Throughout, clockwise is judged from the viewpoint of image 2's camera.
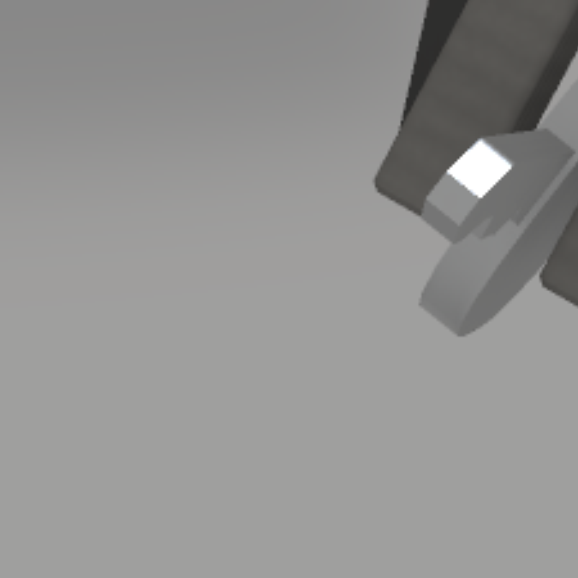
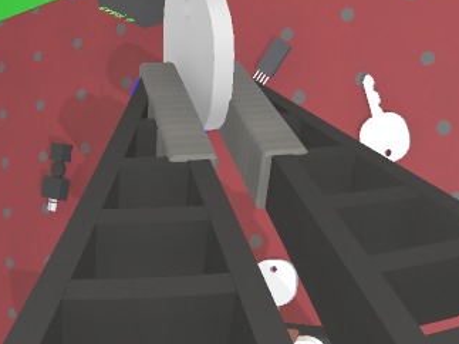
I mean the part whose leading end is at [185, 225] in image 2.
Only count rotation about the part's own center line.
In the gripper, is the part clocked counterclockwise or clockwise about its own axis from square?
Counterclockwise
